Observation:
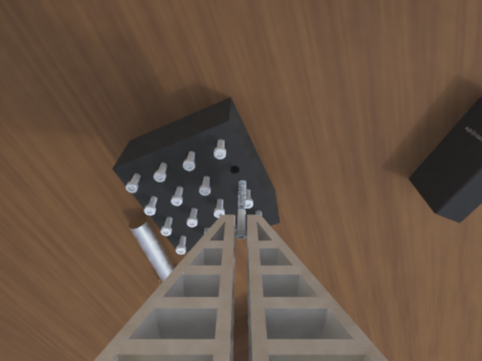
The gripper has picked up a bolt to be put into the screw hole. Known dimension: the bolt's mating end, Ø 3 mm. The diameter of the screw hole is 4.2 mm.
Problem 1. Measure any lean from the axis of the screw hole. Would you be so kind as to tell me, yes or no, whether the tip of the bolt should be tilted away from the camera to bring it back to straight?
Yes
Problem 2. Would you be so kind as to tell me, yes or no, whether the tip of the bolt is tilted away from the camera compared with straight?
No
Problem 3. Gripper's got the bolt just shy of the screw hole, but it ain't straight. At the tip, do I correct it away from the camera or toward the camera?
Away
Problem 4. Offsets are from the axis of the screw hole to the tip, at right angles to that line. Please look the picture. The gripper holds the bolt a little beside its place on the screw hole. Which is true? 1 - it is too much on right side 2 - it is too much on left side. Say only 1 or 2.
1
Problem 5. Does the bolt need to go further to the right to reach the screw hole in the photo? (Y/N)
N
